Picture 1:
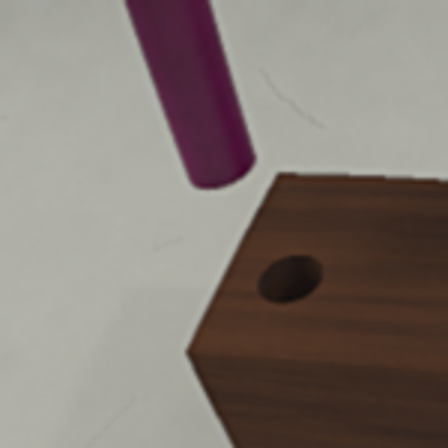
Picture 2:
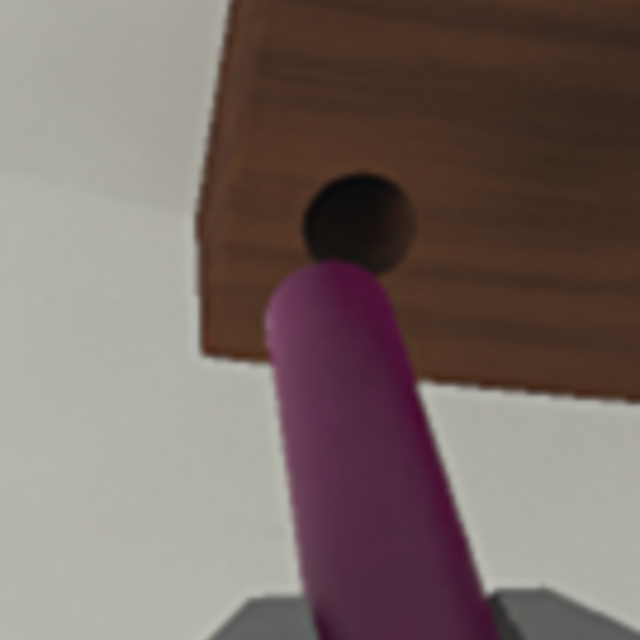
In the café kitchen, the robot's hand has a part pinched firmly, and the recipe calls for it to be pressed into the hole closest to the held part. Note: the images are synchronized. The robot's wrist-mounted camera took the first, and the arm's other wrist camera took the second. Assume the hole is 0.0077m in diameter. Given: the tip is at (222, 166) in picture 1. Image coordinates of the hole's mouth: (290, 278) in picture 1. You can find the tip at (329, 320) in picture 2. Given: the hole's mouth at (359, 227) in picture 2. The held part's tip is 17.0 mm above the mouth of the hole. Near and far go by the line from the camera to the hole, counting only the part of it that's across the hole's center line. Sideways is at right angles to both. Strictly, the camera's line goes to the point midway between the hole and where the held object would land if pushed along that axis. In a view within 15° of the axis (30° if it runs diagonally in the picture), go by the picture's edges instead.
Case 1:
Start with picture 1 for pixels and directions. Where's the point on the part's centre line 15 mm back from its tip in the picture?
(183, 49)
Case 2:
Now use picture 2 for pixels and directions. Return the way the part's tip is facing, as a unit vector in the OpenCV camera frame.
[0.00, -0.19, 0.98]
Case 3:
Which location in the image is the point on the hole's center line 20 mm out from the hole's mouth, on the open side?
(398, 346)
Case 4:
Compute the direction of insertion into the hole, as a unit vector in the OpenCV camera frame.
[0.00, -0.19, 0.98]
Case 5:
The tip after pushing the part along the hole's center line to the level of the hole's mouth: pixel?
(306, 222)
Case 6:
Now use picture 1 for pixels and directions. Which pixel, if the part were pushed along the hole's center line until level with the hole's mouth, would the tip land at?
(261, 278)
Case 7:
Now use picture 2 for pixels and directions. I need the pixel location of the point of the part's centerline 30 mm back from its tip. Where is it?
(394, 602)
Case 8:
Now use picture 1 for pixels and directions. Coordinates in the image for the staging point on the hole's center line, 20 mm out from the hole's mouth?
(247, 143)
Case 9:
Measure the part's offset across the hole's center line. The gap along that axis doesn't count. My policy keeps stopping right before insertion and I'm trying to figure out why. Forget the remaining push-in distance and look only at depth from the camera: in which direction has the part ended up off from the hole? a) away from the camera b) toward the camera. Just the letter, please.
a
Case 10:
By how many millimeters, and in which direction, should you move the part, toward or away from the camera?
2 mm toward the camera
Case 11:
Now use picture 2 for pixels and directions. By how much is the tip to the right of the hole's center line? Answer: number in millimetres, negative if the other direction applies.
-3
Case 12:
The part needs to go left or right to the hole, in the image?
Right
